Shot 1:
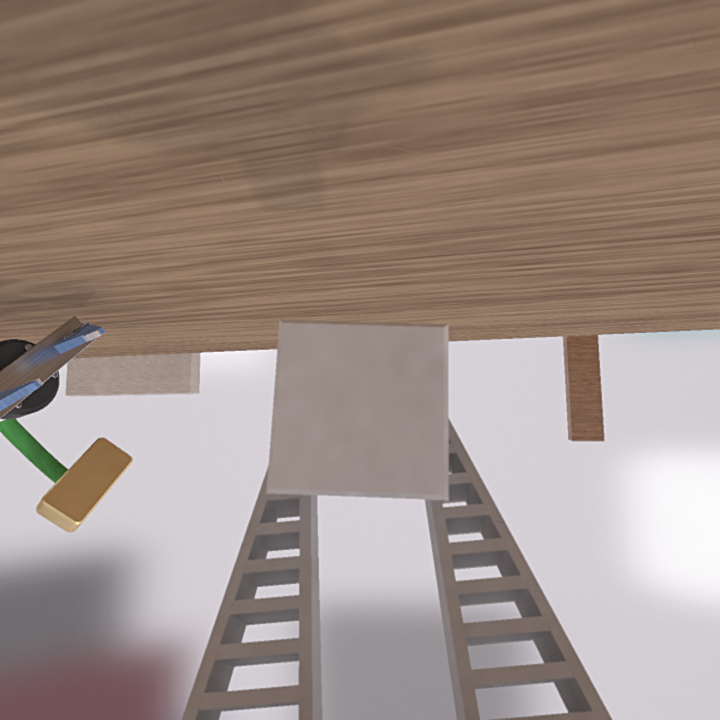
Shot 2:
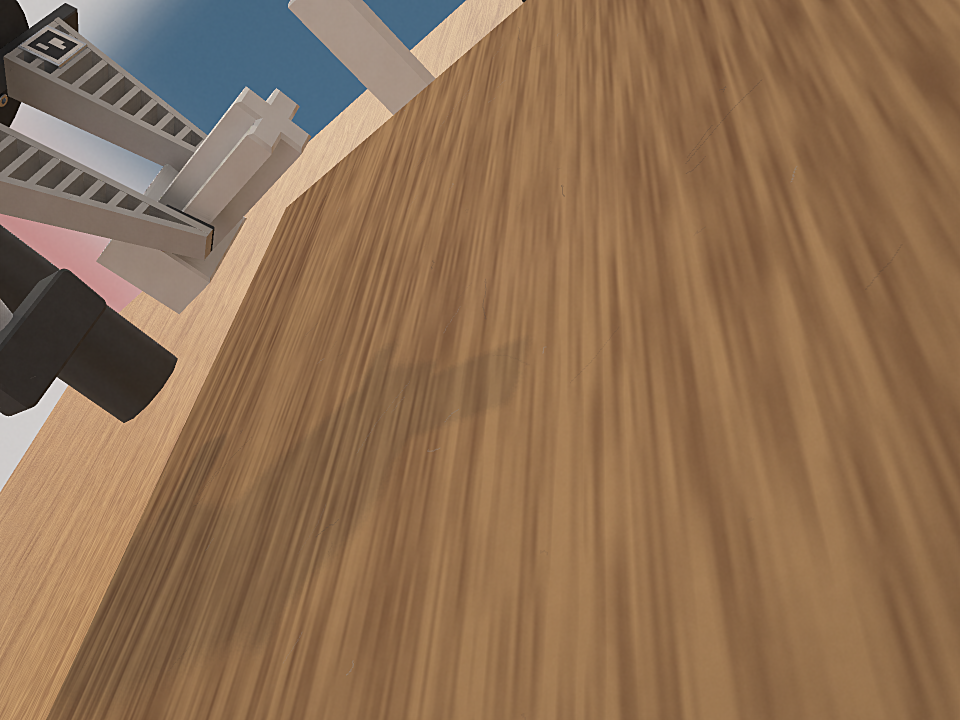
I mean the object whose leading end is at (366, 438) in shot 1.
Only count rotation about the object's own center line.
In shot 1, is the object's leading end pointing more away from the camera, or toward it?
Away

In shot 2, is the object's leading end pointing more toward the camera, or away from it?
Toward

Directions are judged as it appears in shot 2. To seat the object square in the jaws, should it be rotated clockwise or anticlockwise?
Clockwise
